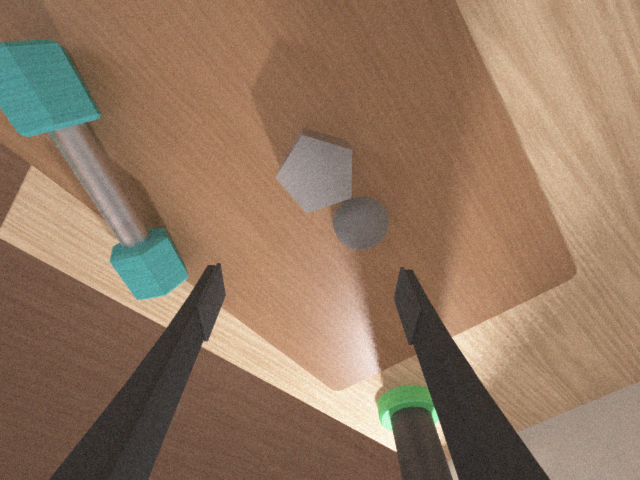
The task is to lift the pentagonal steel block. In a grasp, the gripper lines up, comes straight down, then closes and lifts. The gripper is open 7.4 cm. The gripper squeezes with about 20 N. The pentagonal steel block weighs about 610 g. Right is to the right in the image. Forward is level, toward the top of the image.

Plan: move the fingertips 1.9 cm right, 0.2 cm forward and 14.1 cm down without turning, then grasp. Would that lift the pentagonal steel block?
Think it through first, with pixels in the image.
Open fingertips: (291, 171) and (380, 174)
Their height above the table: 1.4 cm
Way in: a finger hits the pentagonal steel block at (290, 187).
Answer: No.
